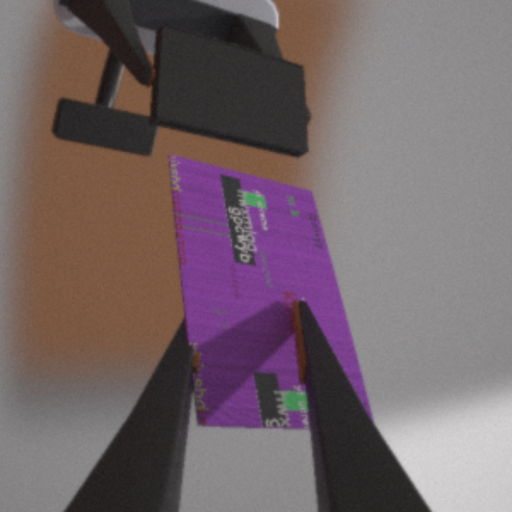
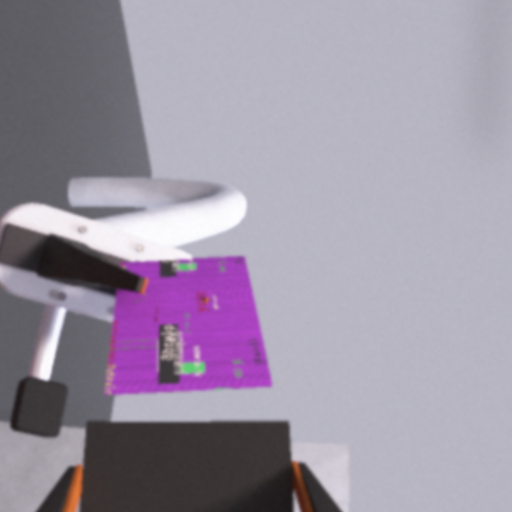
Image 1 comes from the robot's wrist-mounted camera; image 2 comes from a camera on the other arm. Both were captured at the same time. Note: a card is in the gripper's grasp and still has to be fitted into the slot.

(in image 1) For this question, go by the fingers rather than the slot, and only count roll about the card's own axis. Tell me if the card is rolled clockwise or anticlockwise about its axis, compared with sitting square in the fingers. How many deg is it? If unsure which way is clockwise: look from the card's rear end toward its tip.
Clockwise, 30°

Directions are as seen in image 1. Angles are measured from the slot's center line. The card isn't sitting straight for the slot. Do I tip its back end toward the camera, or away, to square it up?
Away

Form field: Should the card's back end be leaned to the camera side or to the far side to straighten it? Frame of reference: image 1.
The back end should be leaned 20° to the far side.

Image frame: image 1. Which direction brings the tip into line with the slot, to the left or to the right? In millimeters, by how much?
Left, 3.9 mm

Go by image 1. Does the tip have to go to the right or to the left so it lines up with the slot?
Left

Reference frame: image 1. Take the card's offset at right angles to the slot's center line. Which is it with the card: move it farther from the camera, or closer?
Move it farther from the camera, 6.9 mm.

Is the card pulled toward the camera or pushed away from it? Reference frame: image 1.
pulled

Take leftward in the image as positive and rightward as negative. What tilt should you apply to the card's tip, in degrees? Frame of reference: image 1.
-8°

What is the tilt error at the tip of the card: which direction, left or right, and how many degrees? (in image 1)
Left, 8°
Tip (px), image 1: [244, 174]
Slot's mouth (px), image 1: [232, 139]
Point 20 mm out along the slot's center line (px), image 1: [232, 193]
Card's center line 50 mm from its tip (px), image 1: [270, 307]
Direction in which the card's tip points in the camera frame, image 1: [-0.14, -0.76, 0.64]
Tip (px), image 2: [188, 390]
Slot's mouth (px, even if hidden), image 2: [187, 425]
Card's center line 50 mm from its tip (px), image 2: [184, 304]
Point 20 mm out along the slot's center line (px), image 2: [188, 366]
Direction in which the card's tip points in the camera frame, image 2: [0.01, 0.64, -0.77]
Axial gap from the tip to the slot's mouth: 15.6 mm
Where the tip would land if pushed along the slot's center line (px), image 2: [188, 435]
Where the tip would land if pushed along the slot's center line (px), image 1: [244, 130]

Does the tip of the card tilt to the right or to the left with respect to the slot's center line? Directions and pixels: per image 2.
Right

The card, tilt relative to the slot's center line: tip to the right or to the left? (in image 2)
Right

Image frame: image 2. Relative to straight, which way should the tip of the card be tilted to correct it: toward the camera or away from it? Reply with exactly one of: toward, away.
away

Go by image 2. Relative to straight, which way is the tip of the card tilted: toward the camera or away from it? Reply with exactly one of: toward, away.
toward
